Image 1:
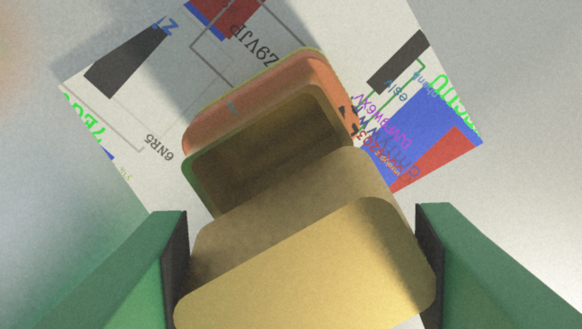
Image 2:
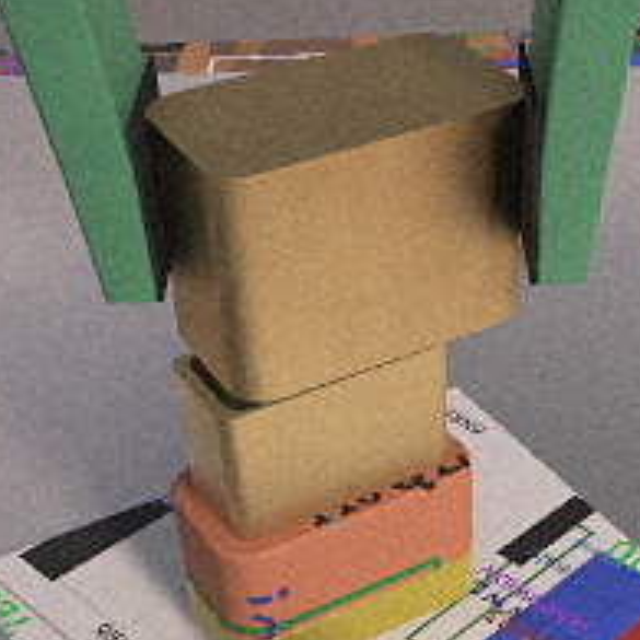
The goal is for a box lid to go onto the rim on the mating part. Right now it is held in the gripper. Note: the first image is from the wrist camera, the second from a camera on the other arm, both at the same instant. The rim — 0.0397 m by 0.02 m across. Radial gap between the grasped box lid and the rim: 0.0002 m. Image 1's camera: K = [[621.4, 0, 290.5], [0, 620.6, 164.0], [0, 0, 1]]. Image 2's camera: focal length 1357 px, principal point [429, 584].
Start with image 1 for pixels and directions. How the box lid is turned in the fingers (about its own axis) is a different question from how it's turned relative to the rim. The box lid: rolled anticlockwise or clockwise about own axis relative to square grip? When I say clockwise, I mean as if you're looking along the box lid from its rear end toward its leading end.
anticlockwise
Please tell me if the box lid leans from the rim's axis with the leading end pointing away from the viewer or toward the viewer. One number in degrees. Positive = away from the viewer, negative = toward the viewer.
-1
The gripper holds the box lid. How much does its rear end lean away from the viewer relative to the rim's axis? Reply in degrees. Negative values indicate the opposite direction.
1
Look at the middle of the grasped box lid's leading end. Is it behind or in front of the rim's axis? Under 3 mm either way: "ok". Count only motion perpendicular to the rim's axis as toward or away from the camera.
behind
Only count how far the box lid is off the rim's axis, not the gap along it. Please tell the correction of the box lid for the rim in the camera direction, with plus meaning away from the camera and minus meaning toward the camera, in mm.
-13.3 mm
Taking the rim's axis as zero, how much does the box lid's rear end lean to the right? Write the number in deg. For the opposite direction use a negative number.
1
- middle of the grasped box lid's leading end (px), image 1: [299, 231]
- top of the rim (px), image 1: [266, 157]
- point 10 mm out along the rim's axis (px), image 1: [265, 168]
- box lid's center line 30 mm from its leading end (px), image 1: [304, 298]
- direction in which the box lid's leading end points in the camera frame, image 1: [-0.02, -0.30, 0.95]
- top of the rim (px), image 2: [309, 350]
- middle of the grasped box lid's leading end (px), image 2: [349, 317]
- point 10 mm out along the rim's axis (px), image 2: [304, 293]
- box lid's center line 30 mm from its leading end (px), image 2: [339, 112]
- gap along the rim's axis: 14.0 mm
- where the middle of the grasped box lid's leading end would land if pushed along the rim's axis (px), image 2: [356, 400]
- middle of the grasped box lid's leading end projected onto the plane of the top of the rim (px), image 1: [298, 210]
